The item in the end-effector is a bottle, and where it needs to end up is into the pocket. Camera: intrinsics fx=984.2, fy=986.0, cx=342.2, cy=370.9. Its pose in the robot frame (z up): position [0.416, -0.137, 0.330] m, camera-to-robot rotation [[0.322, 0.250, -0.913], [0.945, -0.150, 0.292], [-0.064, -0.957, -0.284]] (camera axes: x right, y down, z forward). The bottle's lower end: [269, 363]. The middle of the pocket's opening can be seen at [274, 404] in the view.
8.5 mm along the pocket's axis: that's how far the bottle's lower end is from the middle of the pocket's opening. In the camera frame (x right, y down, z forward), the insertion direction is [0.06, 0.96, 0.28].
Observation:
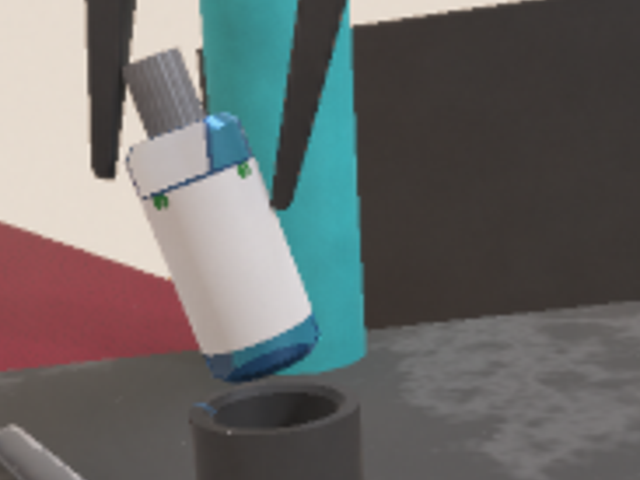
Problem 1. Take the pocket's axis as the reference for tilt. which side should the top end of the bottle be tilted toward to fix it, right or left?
right
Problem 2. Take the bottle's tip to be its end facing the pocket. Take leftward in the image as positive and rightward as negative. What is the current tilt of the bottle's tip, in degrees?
-16°
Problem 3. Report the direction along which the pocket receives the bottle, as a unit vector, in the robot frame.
[0.00, 0.00, -1.00]
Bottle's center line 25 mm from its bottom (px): [218, 232]
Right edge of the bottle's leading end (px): [313, 346]
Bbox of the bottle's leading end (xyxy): [226, 343, 313, 383]
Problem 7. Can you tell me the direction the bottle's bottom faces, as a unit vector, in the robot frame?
[0.09, 0.26, -0.96]
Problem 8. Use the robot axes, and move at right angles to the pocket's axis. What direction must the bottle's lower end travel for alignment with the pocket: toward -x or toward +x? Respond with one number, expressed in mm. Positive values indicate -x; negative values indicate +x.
2
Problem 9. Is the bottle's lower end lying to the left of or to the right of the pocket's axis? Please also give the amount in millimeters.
0 mm
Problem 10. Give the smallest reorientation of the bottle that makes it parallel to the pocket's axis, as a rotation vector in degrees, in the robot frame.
[-15, 5, 0]
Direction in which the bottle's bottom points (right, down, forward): [0.34, 0.90, 0.27]
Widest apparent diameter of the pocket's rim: 127 px
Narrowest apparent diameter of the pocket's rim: 39 px
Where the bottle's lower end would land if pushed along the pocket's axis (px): [273, 407]
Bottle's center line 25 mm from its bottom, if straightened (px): [257, 224]
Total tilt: 16°
